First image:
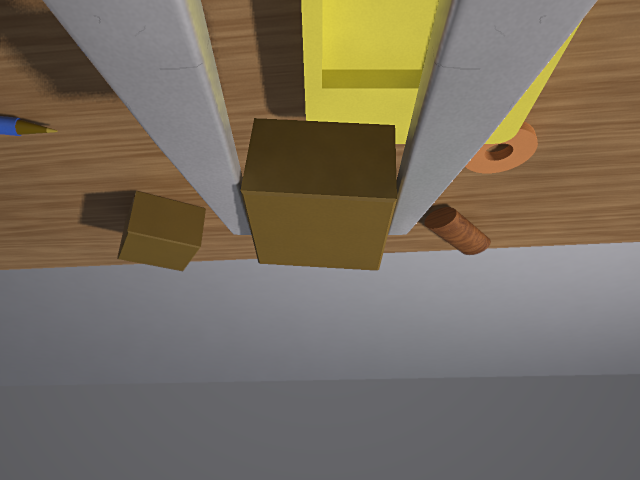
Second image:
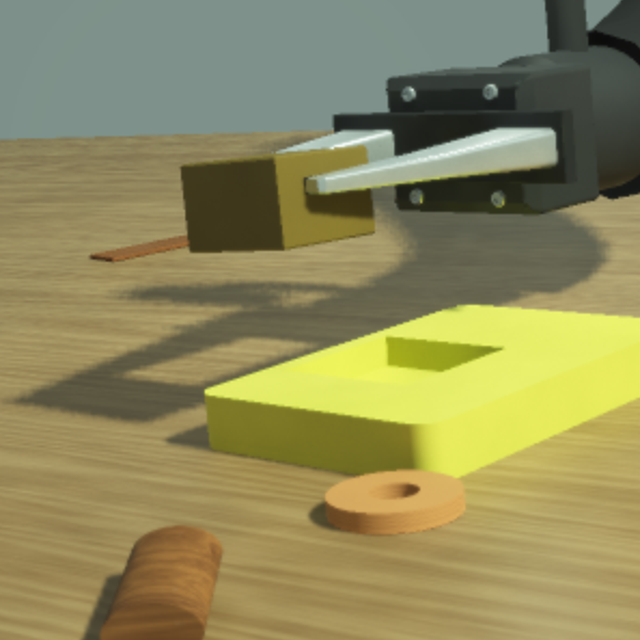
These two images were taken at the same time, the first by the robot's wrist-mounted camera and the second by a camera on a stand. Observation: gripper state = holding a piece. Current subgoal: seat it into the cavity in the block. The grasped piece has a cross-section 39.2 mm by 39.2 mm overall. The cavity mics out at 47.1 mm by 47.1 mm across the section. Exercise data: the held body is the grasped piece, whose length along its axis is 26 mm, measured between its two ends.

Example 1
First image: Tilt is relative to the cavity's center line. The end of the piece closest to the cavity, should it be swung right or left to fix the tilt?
It should be swung left.
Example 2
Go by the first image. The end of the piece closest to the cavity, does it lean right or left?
It leans right.
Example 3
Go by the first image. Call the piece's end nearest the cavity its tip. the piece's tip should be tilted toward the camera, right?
yes
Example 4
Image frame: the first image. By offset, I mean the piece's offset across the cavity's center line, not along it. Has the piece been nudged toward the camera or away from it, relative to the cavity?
Away from it
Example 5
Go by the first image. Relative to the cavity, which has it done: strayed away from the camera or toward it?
away
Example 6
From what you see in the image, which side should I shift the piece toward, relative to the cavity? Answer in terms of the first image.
The right
